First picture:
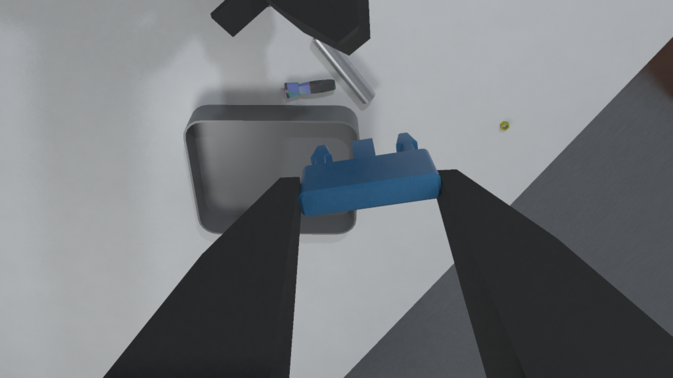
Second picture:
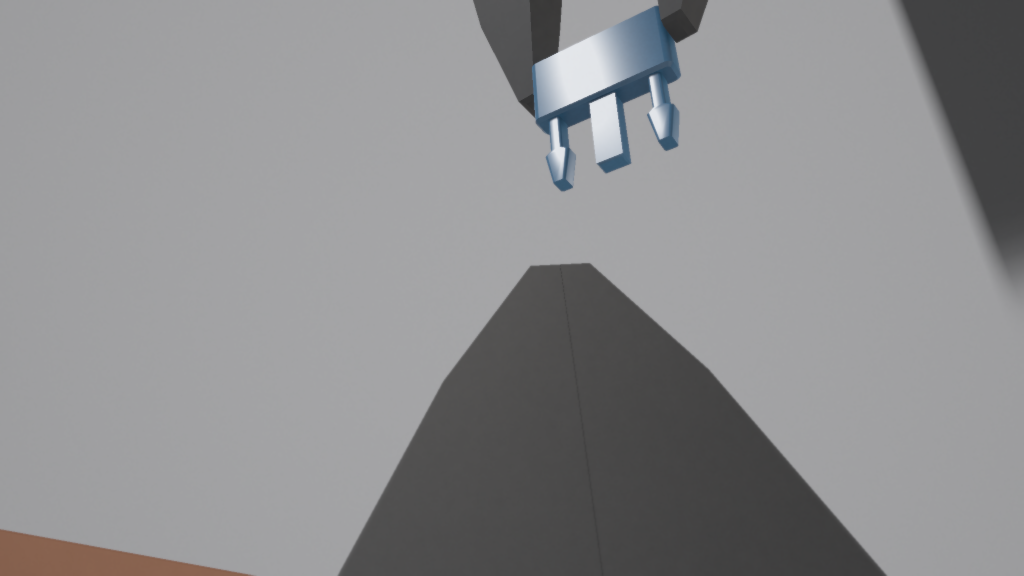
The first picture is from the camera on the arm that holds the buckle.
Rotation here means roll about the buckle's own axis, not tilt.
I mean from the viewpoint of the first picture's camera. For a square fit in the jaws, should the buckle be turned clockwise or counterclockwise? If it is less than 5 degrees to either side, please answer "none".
Clockwise
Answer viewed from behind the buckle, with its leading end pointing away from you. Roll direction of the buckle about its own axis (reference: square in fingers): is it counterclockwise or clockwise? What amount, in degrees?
Counterclockwise, 6 degrees
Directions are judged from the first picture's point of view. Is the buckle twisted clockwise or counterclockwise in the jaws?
Counterclockwise
